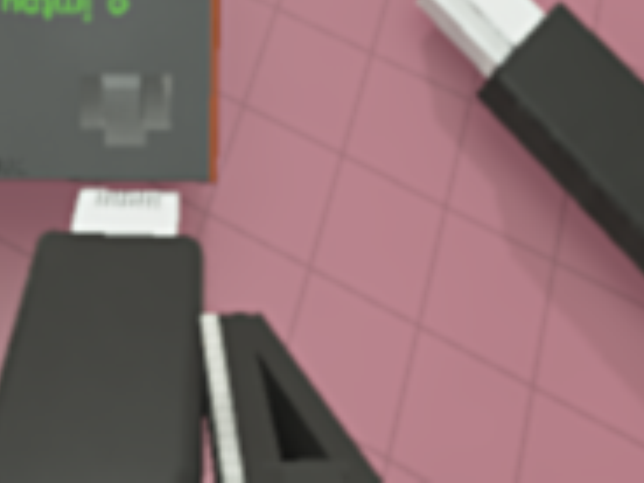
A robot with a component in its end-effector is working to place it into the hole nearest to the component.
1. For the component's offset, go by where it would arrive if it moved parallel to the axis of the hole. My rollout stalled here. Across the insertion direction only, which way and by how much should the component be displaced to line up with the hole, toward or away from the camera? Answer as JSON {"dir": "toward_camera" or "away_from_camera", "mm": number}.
{"dir": "toward_camera", "mm": 4.6}
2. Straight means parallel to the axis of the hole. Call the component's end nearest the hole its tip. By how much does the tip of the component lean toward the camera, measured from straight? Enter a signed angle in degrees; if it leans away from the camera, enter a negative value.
-7°
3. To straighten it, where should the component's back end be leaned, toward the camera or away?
It should be leaned away from the camera.
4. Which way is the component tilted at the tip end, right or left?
Right
